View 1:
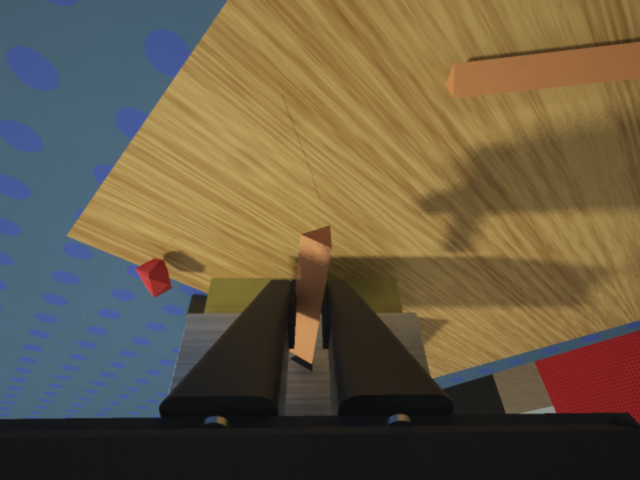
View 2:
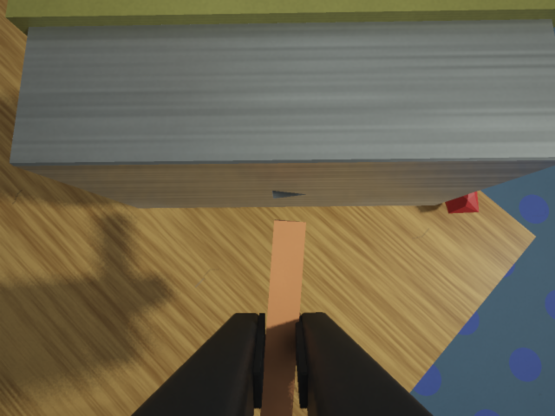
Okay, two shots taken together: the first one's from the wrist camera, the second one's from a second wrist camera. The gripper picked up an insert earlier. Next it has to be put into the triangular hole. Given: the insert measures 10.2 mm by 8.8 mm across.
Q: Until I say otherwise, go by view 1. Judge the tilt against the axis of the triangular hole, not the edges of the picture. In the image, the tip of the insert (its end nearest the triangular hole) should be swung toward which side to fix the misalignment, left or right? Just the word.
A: right

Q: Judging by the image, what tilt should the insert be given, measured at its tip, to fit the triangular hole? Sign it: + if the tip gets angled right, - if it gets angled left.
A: 5°

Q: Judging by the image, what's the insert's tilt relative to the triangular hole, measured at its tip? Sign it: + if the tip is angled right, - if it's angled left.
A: -5°

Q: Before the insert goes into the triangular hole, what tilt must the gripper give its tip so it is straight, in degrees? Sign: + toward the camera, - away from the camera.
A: -9°
